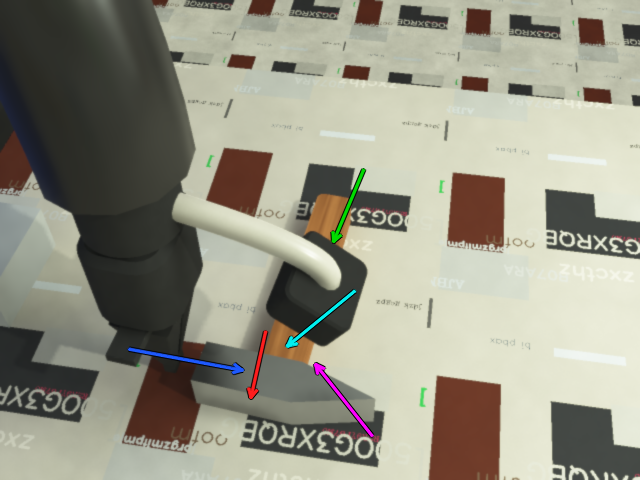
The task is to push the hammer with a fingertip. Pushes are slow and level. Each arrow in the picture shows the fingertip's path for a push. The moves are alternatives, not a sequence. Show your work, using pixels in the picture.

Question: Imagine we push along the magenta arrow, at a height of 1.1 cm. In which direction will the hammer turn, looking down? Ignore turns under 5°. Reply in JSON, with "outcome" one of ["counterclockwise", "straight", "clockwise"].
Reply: Center of mass: [273, 377]
Path: [371, 435] to [315, 364]
Looking along the push, its line passes 2.8 cm right of the center of mass.
Pushing on the right turns it counterclockwise.
Answer: {"outcome": "counterclockwise"}

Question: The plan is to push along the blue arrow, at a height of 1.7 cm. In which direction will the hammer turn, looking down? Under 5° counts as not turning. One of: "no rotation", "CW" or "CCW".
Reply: Center of mass: [273, 377]
Path: [129, 349] to [241, 370]
Looking along the push, its line passes 0.1 cm right of the center of mass.
That leaves almost no lever to turn it.
Answer: no rotation

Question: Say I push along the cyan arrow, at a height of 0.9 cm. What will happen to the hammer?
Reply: Center of mass: [273, 377]
Path: [354, 291] to [287, 345]
Looking along the push, its line passes 1.3 cm right of the center of mass.
Pushing on the right turns it counterclockwise.
Answer: It slides, and turns counterclockwise by about 25° (seen from above).

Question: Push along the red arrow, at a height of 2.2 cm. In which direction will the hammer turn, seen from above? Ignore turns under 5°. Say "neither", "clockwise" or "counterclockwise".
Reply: Center of mass: [273, 377]
Path: [265, 331] to [250, 397]
Looking along the push, its line passes 0.9 cm right of the center of mass.
Pushing on the right turns it counterclockwise.
Answer: counterclockwise
